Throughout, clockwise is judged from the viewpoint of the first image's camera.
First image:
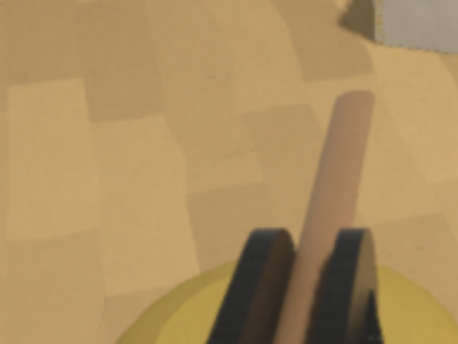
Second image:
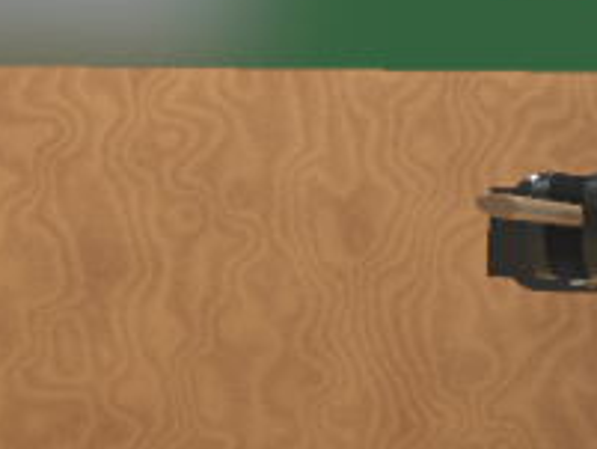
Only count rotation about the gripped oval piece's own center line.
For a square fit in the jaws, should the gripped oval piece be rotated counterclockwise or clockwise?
Clockwise
